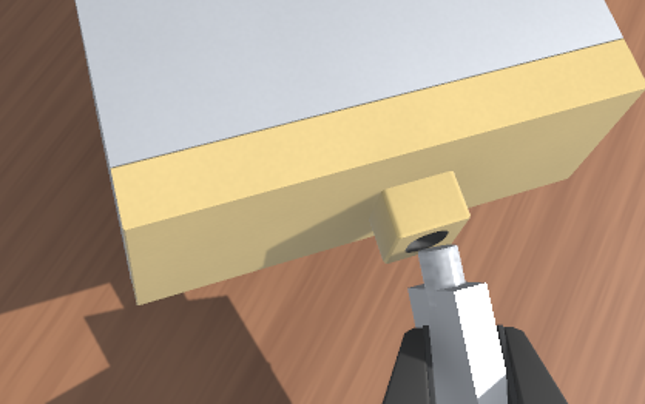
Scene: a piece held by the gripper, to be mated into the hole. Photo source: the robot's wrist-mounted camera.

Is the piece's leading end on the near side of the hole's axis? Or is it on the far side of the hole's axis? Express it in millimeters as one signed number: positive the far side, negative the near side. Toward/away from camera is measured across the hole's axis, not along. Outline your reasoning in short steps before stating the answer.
Leading end at (437, 248), hole at (426, 241)
Gap along the axis ≈ 1.3 mm
Pushed straight in, it lands at (434, 240)
Its miss has a component of 1.5 px to the far side
Scale that way ≈ 1.4 px/mm
Offset = 1.5 / 1.4 = 1.1 mm
Answer: 1.1
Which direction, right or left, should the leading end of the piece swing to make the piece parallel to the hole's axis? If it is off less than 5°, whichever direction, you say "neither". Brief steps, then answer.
Leading end at (437, 248)
20 mm back along its center line: (465, 379)
If it were straight, that would be at (483, 376)
The difference has a component of 18.9 px left
At about 6.54 px/mm, that's 18.9 / 6.54 = 2.9 mm
Its back end leans asin(2.9 / 20) = 8° that way, so its leading end points right
Answer: left
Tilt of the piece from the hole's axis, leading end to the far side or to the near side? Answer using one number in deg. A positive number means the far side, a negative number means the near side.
-17
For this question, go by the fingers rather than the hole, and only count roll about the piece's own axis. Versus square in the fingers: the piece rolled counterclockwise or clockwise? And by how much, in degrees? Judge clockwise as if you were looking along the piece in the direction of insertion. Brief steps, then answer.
Across its leading end, its midline runs from (421, 252) to (452, 244)
Square in the fingers, that would run from (420, 251) to (454, 244)
So it's rolled about 21° clockwise
Answer: 21° clockwise
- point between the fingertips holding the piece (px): (462, 340)
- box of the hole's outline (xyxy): [406, 230, 447, 252]
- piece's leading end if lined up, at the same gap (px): (429, 249)
